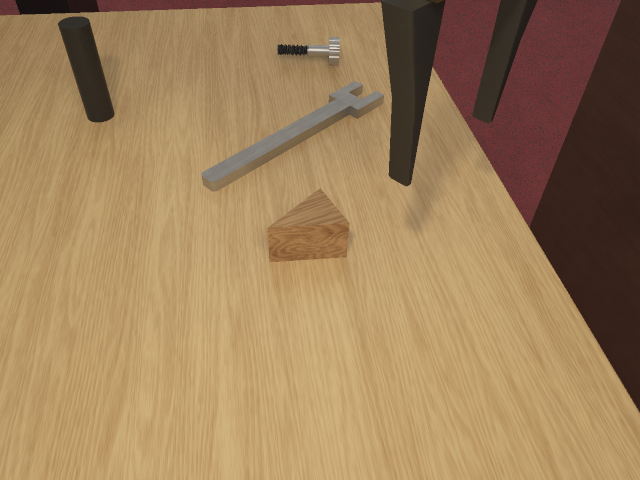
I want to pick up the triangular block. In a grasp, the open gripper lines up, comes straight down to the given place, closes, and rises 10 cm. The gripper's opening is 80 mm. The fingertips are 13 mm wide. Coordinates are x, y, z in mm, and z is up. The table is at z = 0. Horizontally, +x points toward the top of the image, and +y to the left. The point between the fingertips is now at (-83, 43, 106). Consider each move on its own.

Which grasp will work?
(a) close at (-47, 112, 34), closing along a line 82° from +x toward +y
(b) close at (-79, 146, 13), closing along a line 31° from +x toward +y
(b)
